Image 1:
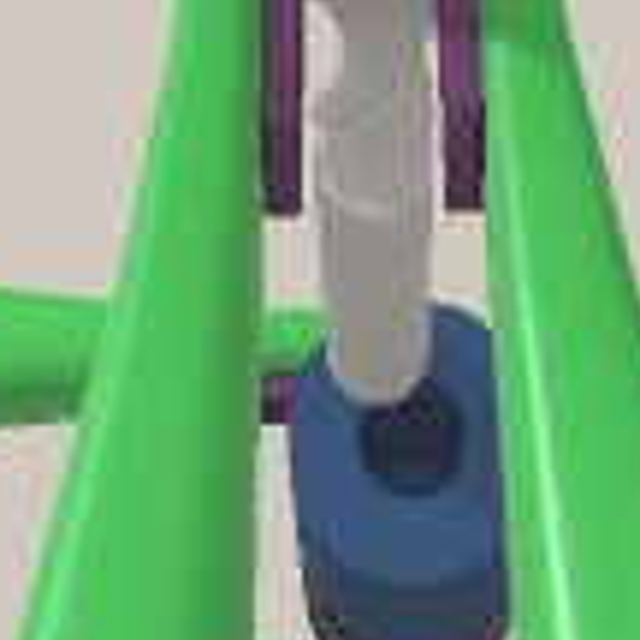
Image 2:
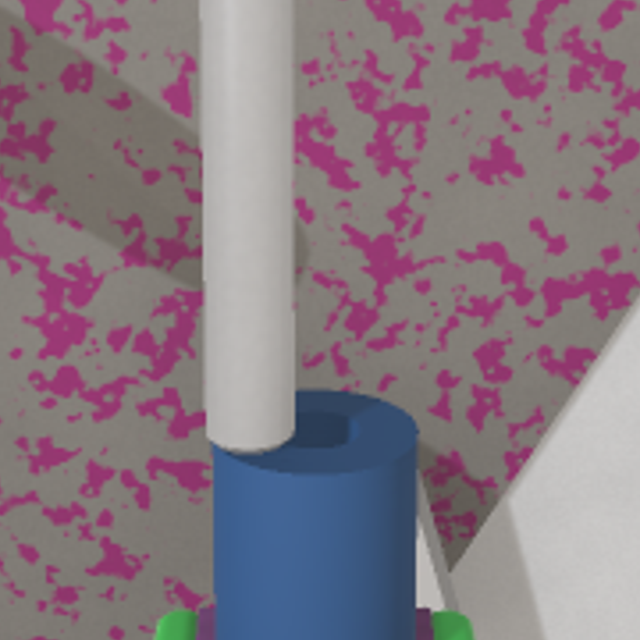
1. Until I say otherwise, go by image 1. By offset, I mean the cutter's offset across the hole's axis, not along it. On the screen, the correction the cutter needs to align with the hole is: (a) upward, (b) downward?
(b) downward
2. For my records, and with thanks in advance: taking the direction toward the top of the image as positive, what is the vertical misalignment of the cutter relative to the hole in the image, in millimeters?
+4.6 mm
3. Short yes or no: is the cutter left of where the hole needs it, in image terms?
Yes
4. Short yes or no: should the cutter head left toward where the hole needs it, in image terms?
No
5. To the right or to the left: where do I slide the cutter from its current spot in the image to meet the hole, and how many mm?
To the right, 2.0 mm
